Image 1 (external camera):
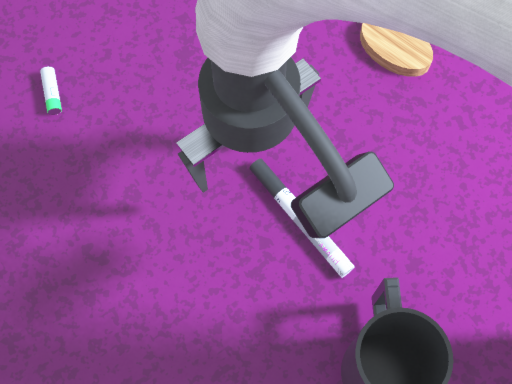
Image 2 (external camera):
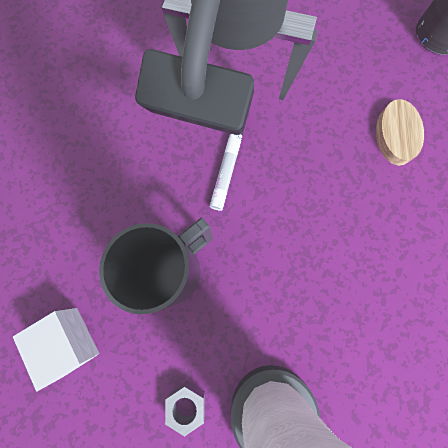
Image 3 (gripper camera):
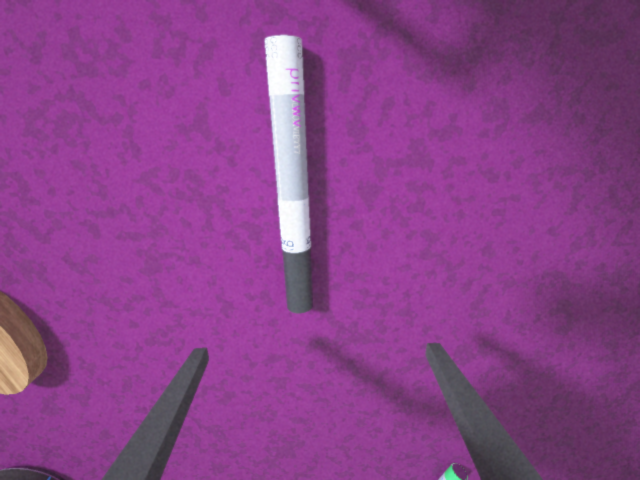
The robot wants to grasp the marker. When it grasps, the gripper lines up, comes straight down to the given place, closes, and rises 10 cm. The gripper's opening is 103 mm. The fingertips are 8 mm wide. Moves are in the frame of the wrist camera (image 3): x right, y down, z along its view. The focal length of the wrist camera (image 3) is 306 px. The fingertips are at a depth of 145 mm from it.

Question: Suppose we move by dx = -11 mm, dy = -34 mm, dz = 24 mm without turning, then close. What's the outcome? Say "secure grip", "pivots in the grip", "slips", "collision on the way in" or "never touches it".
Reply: never touches it

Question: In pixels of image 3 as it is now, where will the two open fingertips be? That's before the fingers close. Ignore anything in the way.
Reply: (203, 275) and (391, 271)

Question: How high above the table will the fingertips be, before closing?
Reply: 19 mm
